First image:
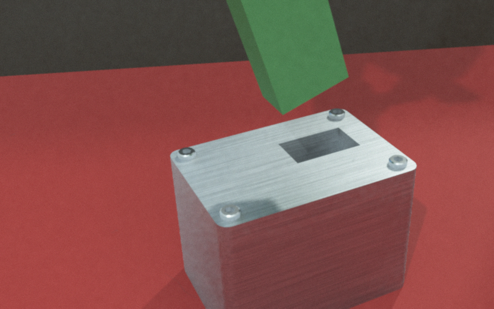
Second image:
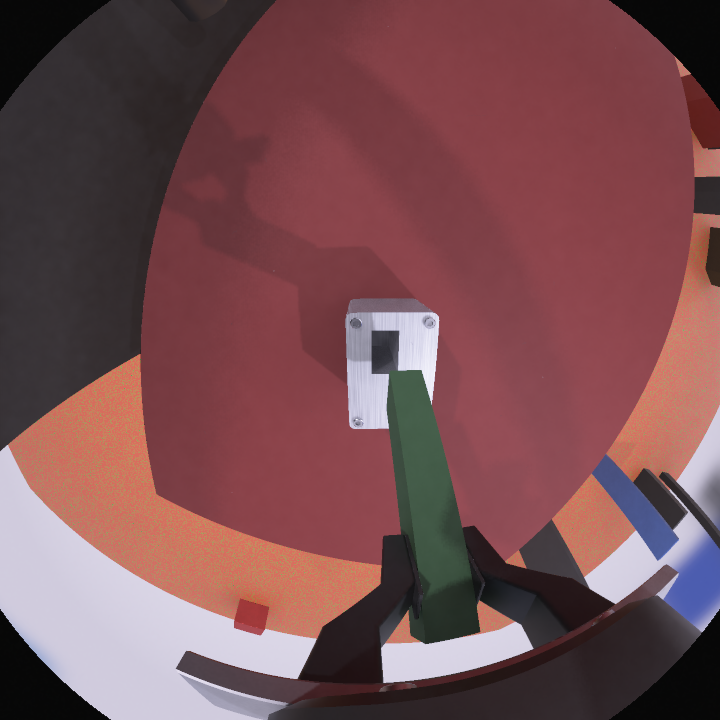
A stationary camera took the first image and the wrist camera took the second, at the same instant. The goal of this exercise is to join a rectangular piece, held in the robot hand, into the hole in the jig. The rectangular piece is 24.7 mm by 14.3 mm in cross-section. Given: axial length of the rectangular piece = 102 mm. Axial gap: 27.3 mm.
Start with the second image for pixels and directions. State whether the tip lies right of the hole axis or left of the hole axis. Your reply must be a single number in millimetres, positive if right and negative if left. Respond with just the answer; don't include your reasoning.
+3.2
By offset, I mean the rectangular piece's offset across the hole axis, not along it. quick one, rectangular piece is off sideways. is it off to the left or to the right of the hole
to the right
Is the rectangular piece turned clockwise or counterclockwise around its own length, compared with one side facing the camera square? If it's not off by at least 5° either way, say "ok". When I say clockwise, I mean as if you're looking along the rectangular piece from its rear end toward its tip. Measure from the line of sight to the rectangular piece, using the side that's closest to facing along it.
Clockwise
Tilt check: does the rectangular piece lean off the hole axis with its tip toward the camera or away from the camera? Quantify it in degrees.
18° toward
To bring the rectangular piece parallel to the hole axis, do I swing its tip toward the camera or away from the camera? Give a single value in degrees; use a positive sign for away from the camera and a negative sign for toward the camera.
+18
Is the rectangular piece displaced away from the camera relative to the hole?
Yes
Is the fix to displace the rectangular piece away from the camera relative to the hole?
No
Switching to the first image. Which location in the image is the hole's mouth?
(319, 144)
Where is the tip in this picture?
(305, 86)
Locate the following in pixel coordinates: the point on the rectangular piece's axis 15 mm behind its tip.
(292, 48)
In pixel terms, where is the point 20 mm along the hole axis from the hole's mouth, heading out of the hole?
(319, 93)
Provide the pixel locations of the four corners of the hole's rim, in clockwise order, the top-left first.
(278, 144), (338, 127), (360, 145), (297, 163)
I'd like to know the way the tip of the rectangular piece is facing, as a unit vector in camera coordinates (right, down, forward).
[0.31, 0.73, 0.61]
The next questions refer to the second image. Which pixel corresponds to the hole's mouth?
(385, 352)
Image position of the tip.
(403, 390)
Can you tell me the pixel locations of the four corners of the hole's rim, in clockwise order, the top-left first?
(371, 330), (399, 330), (397, 373), (371, 374)
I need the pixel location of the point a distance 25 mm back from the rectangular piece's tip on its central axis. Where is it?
(411, 433)
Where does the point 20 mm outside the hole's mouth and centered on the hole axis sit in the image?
(388, 366)
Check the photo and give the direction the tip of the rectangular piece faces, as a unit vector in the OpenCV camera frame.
[-0.03, -0.62, 0.78]
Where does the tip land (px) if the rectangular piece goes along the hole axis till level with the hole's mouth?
(395, 367)
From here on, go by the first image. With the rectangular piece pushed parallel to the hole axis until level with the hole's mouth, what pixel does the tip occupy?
(304, 158)
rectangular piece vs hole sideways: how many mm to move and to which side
4.9 mm, right
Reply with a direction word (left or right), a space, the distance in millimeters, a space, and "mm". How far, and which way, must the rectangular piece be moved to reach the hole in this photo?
right 4.9 mm
